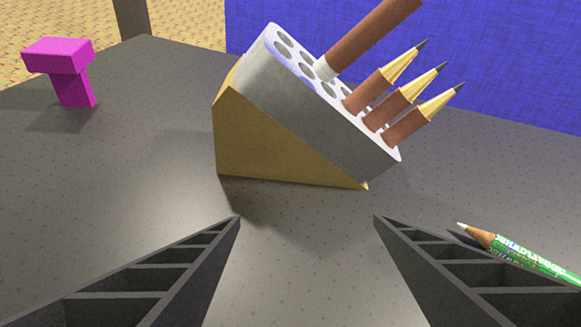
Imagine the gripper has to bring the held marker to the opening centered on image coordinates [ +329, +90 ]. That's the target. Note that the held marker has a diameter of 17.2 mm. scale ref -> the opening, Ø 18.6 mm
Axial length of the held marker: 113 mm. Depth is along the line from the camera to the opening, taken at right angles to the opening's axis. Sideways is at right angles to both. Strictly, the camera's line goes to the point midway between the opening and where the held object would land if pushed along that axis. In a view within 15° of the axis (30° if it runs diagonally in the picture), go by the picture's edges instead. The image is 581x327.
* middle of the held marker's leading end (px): (320, 74)
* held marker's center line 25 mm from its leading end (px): (347, 50)
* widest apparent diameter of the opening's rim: 23 px
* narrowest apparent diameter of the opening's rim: 7 px
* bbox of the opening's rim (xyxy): [320, 81, 337, 98]
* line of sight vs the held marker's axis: 71.0°
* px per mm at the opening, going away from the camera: 0.4
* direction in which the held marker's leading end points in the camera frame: [-0.68, 0.49, 0.54]
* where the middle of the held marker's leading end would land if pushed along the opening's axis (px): (309, 85)
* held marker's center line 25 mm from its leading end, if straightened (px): (346, 48)
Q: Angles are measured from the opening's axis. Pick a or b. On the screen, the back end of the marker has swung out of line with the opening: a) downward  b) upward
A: a
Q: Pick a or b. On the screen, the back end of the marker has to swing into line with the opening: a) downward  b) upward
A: b
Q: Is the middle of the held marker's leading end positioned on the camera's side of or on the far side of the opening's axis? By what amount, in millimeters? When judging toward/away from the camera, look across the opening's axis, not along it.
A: Hard to tell from this view: somewhere between 32.0 mm to the camera's side and 20.0 mm to the camera's side. I'd look again from closer, or from another side.
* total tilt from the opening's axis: 4.8°
